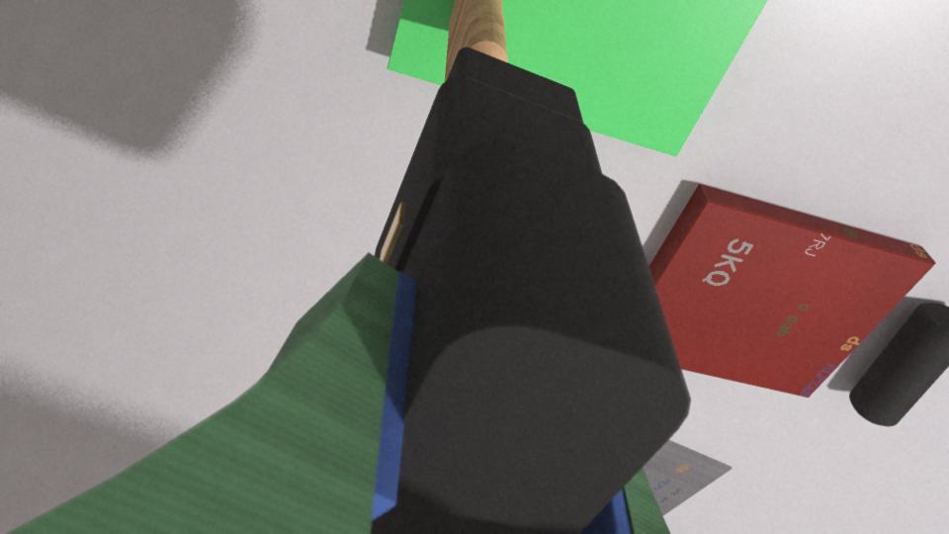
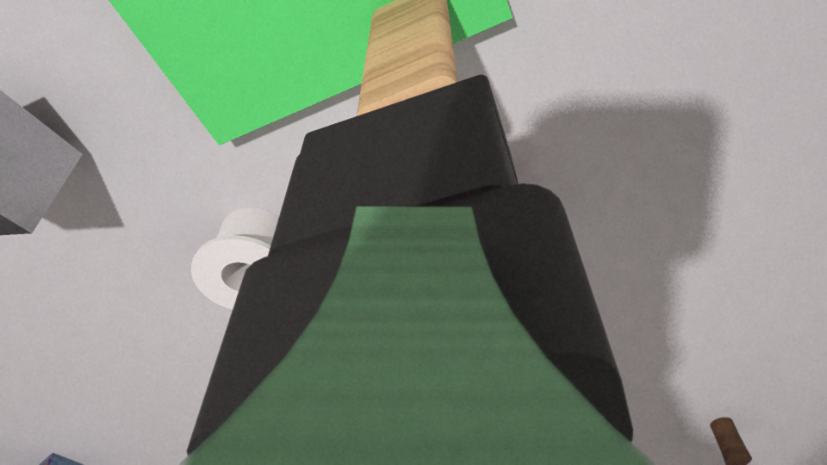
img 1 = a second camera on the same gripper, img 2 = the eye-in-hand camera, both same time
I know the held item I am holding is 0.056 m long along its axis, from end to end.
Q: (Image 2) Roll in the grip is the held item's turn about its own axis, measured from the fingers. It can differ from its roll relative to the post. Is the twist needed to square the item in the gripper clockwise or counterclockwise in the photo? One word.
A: clockwise
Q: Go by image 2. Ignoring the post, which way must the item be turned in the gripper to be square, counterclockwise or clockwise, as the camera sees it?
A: It must be turned clockwise in the gripper.
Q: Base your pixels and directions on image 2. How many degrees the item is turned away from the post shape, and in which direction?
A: 4° clockwise
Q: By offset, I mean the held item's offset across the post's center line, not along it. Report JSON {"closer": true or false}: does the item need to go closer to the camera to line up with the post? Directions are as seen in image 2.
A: {"closer": false}
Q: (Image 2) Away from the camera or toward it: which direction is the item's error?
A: Toward the camera.
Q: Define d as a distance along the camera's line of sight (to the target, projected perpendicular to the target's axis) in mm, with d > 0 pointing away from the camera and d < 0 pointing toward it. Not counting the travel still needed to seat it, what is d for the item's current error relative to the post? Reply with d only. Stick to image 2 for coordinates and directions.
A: -1
